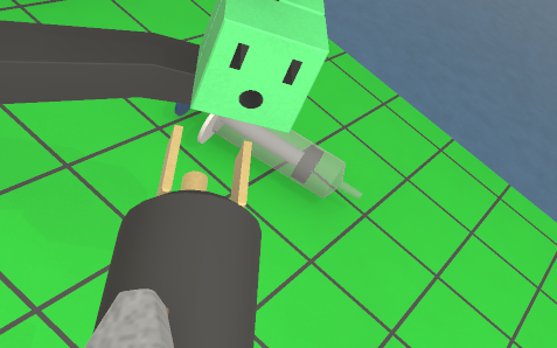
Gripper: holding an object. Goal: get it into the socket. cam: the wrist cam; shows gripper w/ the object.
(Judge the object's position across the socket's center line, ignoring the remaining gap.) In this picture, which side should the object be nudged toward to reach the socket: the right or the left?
It should be nudged toward the right.
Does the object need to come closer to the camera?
No.
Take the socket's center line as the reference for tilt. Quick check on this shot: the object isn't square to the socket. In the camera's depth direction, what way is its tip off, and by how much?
Toward the camera, 7°
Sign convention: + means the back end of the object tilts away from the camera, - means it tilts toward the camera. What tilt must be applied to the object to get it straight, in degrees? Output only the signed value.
-7
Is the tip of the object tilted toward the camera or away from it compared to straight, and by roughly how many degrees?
Toward the camera, 7°
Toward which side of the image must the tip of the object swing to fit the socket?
Left
